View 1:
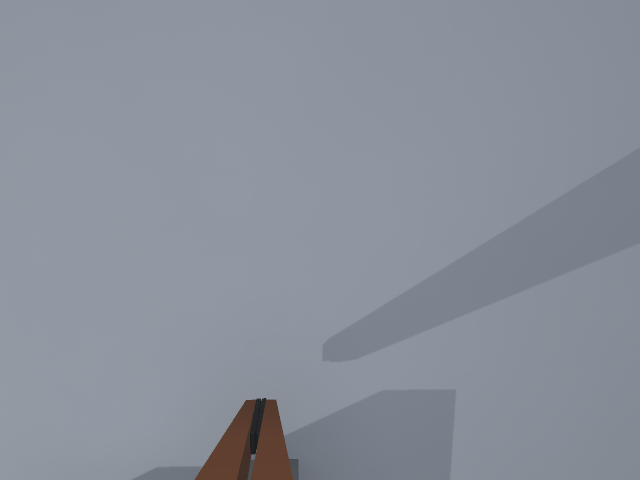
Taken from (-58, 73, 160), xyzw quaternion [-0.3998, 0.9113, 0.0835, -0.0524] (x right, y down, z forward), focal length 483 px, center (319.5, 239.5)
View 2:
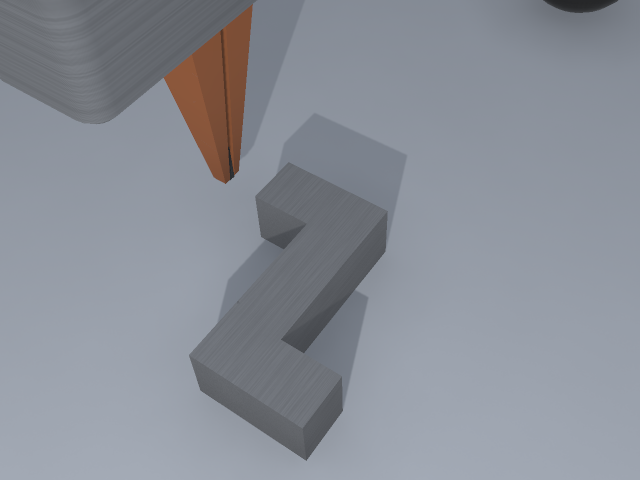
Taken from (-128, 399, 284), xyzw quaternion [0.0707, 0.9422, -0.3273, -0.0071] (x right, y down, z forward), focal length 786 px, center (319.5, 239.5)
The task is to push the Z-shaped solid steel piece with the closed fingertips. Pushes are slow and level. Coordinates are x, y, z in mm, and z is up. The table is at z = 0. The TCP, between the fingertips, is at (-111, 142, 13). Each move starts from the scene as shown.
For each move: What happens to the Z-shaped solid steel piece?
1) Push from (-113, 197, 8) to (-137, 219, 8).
It slides along with almost no turn.
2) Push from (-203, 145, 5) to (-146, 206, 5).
It slides along with almost no turn.
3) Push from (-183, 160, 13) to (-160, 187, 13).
It slides along with almost no turn.
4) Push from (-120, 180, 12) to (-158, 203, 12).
It slides, and turns clockwise by about 25° (seen from above).
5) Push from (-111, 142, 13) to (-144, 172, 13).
It slides, and turns clockwise by about 10° (seen from above).
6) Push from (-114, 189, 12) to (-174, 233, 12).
It slides, and turns clockwise by about 30° (seen from above).
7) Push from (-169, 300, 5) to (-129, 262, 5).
It slides, and turns clockwise by about 10° (seen from above).
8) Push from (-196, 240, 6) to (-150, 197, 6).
It slides, and turns counterclockwise by about 20° (seen from above).
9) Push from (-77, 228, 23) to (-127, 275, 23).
It slides, and turns counterclockwise by about 35° (seen from above).
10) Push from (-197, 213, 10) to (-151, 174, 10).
It slides, and turns counterclockwise by about 25° (seen from above).
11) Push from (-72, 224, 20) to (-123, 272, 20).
It slides, and turns counterclockwise by about 35° (seen from above).
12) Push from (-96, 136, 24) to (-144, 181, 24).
It slides, and turns clockwise by about 15° (seen from above).
